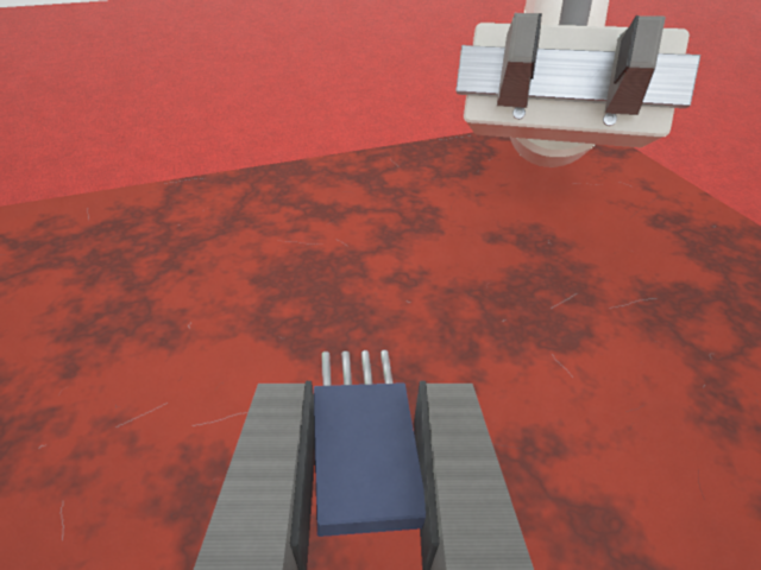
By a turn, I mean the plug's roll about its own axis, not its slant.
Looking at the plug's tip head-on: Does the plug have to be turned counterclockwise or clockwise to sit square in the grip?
clockwise
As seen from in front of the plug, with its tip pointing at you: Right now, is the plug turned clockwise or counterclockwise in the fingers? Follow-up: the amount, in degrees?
counterclockwise, 5 degrees
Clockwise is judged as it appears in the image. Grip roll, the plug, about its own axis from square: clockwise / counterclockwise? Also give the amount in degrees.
clockwise, 5 degrees
